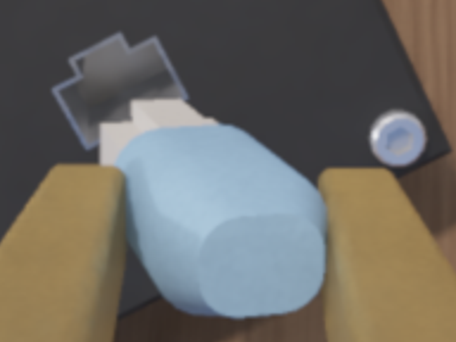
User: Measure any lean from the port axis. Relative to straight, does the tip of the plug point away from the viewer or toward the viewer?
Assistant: away
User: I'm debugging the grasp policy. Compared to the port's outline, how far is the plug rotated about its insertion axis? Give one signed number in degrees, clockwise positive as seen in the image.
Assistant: 27°
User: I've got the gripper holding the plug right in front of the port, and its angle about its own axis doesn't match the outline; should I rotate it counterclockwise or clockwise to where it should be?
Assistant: Rotate it 27° counterclockwise.
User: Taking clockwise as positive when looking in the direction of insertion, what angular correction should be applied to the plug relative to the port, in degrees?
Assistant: -27°
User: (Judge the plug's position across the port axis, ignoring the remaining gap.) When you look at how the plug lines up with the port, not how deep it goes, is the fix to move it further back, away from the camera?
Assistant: No
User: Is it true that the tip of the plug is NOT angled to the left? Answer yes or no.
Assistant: no
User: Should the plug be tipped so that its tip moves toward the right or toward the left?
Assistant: Its tip should move toward the right.
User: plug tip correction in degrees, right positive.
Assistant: 9
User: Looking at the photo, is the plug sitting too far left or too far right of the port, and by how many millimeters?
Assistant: Too far right, 3.2 mm
